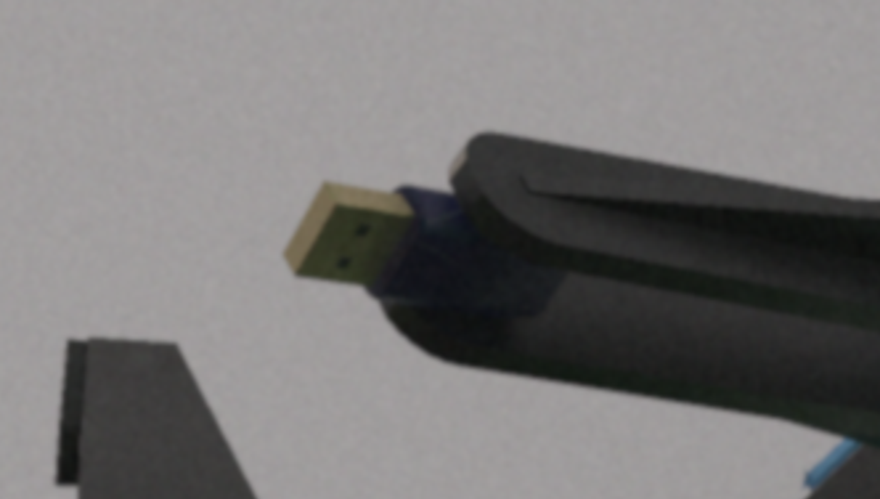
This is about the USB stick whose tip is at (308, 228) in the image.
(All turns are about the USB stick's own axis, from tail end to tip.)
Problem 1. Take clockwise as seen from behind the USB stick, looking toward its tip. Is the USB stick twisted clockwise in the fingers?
yes
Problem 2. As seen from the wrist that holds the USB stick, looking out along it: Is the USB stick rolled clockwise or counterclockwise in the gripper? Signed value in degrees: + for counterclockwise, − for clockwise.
-8
